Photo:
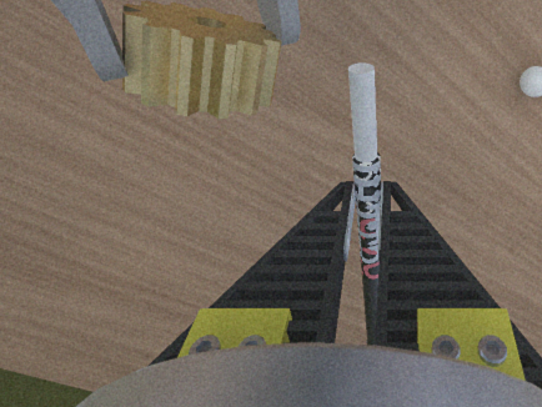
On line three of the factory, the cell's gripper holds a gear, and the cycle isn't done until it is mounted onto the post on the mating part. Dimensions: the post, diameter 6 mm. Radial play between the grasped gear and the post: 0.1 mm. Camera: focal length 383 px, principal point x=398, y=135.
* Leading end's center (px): x=203, y=89
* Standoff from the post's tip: 4.4 mm
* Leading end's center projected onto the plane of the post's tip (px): x=209, y=111

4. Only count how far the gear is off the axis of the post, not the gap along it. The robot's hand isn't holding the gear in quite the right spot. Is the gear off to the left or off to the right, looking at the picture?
It's off to the left.

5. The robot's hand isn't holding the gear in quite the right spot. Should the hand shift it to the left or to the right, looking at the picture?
It should shift it to the right.

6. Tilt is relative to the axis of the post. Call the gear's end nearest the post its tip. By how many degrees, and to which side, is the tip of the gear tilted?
18° to the left

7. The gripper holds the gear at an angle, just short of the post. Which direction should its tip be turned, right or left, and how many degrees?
Right, 18 degrees

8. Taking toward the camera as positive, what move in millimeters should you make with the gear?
-11.3 mm

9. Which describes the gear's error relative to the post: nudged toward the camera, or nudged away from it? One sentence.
It's nudged toward the camera.

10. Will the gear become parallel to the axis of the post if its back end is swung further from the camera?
No

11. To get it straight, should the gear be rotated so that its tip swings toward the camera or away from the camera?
Away from the camera
